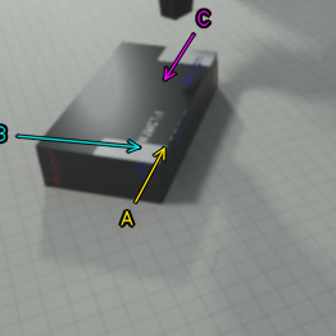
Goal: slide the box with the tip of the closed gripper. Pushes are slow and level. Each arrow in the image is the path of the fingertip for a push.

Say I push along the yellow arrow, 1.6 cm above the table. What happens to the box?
It slides, and turns counterclockwise by about 10° (seen from above).
